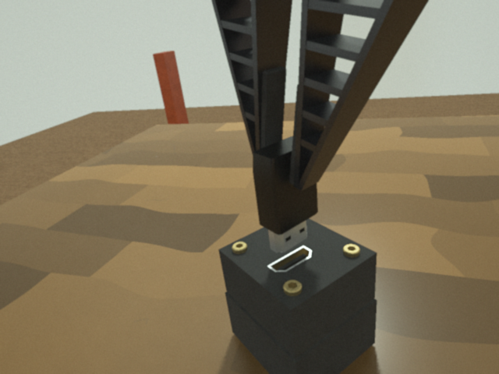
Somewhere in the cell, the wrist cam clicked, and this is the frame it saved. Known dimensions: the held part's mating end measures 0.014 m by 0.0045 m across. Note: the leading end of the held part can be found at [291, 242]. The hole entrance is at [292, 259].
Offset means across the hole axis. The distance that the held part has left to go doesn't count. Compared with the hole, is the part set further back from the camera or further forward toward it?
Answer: Further back

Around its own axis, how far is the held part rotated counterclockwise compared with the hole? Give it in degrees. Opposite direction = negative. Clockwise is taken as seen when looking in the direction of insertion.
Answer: 3
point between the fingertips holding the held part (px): [285, 171]
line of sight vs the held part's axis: 54°
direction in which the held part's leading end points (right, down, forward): [0.12, 0.89, 0.44]
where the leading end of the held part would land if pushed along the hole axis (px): [292, 253]
